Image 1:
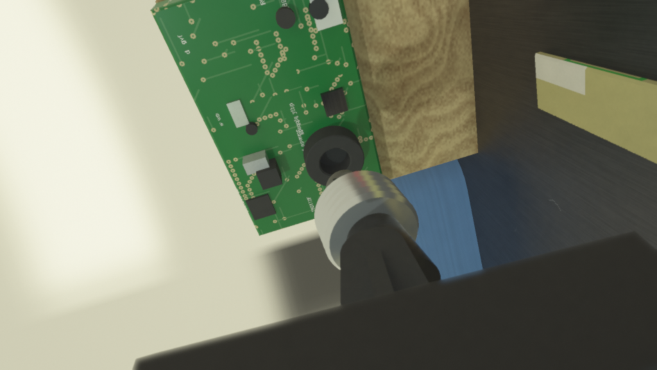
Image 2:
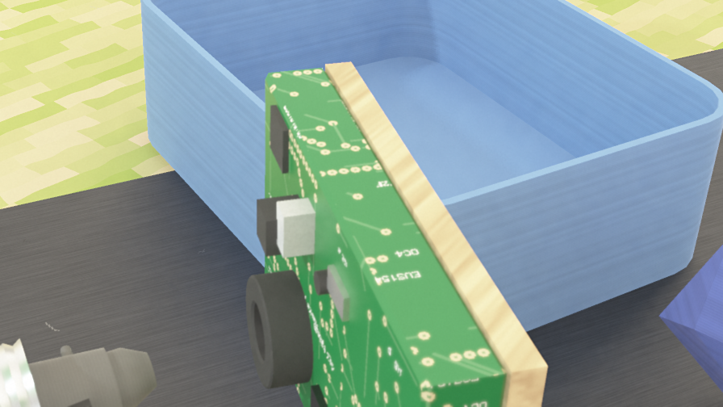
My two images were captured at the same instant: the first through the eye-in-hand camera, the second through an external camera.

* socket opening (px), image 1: [335, 162]
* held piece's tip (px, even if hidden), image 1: [339, 180]
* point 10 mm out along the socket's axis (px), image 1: [339, 176]
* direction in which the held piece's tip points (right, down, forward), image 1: [-0.22, -0.43, 0.87]
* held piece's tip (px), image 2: [151, 369]
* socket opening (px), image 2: [257, 332]
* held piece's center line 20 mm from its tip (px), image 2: [48, 402]
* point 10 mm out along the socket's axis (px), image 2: [208, 339]
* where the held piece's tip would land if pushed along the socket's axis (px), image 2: [265, 351]
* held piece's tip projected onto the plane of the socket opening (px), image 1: [329, 148]
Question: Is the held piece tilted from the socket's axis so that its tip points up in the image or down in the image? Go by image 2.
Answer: up
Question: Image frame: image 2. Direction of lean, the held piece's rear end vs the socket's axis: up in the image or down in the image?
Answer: down
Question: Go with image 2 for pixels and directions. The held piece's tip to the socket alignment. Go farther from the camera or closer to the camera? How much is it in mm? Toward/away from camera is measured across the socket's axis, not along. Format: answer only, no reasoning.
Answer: farther, 5.6 mm
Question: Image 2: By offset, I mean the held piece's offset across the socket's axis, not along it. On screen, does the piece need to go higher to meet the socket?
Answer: Yes
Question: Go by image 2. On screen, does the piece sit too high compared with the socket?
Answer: No
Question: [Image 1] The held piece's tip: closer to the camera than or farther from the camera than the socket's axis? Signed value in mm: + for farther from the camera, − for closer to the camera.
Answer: -6.9
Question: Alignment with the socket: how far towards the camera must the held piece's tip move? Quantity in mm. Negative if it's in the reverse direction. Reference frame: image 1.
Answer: -6.9
